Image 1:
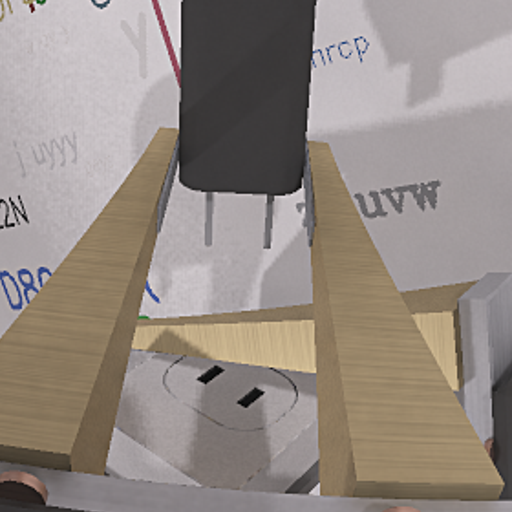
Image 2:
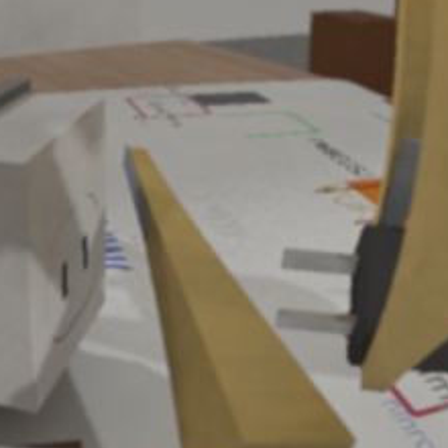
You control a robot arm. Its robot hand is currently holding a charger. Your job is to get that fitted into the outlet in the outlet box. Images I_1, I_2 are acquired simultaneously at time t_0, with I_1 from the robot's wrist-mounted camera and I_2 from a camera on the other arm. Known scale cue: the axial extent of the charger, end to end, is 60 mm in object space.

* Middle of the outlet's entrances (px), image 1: (230, 385)
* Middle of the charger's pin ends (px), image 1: (238, 241)
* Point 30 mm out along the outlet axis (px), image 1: (240, 285)
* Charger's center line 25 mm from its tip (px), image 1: (243, 134)
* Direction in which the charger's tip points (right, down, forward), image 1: [-0.04, 0.91, 0.41]
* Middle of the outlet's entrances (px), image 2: (75, 266)
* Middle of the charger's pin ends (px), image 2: (279, 287)
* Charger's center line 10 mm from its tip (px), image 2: (329, 292)
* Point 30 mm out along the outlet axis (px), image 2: (221, 286)
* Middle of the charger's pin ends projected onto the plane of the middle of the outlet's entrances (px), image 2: (77, 260)
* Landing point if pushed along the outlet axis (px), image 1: (224, 384)
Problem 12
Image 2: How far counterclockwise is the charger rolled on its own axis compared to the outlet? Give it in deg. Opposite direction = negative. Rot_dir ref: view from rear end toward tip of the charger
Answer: 35.7
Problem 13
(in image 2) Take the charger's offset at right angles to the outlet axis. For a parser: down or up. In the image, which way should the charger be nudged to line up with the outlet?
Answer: down
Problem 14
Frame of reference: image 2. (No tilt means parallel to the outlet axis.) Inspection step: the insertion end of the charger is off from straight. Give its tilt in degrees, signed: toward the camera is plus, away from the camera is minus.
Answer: 2.7°
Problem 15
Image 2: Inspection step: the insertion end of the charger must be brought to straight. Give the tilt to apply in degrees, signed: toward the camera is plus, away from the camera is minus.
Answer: -2.7°
